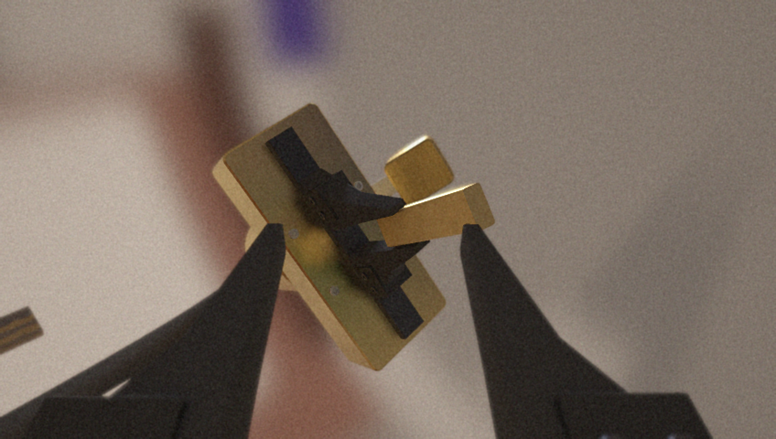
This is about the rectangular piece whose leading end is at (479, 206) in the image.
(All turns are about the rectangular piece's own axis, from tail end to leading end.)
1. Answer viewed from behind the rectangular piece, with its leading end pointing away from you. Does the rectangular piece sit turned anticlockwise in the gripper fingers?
Yes
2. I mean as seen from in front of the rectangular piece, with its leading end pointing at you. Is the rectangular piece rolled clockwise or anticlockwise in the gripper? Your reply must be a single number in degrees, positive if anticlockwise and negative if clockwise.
-13
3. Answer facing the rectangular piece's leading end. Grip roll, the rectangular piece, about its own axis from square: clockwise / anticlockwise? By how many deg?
Clockwise, 13°
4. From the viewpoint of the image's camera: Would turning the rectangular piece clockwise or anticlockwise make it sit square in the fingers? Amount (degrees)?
Anticlockwise, 13°
